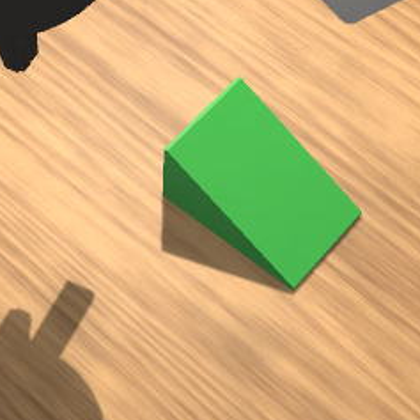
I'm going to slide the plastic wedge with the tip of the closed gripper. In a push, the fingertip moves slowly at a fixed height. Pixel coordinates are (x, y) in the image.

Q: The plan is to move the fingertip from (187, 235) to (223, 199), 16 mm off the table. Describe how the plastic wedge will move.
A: It slides along with almost no turn.
